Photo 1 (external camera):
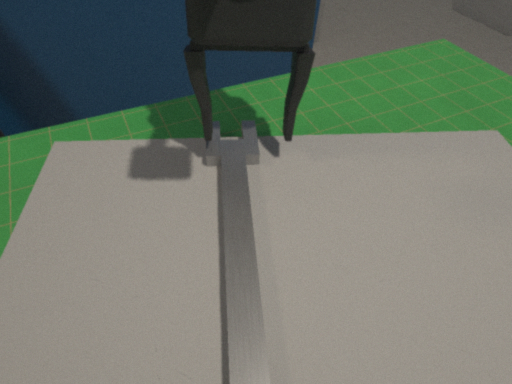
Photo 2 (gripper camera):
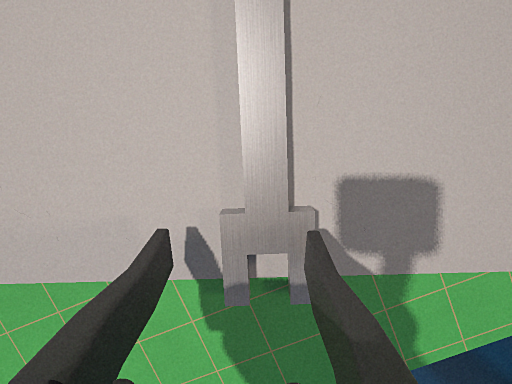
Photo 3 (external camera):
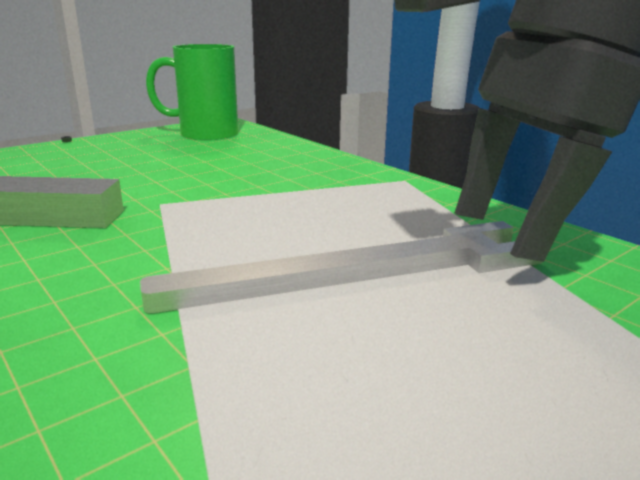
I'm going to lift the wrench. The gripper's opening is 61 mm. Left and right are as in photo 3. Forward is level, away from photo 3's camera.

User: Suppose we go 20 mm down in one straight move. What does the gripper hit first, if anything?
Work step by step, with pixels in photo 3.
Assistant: Path of the gripper's tip: (495, 235) to (491, 264)
Height above the table: 20 mm to 0 mm
After 6 mm, a finger hits the wrench at (479, 225).
Answer: The wrench
